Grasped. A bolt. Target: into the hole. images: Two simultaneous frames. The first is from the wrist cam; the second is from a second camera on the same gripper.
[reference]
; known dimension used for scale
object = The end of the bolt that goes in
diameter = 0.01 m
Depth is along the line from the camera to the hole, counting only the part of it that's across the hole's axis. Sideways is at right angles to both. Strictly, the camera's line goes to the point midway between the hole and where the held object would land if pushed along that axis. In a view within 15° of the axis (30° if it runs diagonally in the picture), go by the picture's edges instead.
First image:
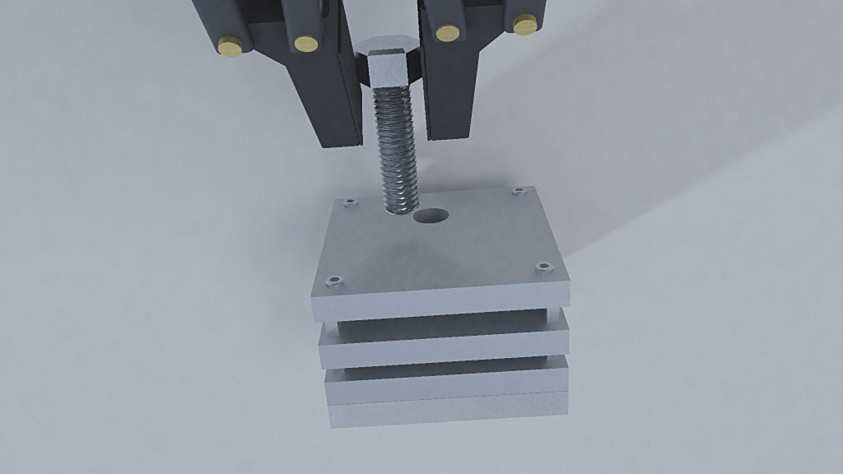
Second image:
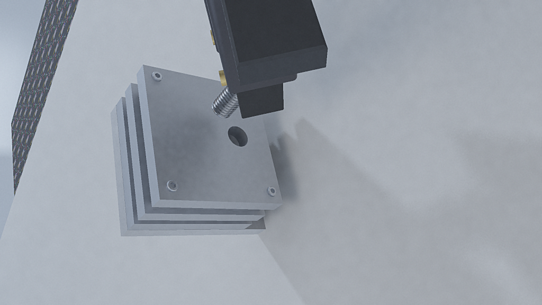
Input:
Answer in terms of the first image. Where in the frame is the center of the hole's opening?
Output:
(430, 215)
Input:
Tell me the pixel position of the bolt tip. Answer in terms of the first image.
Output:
(402, 209)
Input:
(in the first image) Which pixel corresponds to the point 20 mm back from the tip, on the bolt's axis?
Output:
(396, 140)
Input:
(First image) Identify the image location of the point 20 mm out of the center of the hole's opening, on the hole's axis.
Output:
(426, 150)
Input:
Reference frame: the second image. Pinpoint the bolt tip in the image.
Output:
(221, 109)
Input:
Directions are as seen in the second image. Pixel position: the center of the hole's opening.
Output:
(237, 136)
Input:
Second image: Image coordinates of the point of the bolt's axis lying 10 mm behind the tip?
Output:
(232, 96)
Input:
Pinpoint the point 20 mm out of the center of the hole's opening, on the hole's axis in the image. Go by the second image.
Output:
(262, 113)
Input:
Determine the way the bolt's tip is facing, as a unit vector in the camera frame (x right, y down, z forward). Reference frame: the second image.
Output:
[-0.54, 0.46, 0.70]
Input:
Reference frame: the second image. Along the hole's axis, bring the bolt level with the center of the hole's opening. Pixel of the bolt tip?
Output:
(212, 118)
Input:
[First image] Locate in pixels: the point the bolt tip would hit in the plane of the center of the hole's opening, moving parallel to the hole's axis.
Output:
(404, 235)
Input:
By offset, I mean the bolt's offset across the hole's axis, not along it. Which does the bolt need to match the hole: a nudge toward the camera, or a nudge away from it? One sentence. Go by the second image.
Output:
It needs a nudge away from the camera.
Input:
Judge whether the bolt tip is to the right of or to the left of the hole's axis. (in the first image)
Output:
Left
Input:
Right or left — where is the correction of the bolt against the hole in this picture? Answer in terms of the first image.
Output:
Right
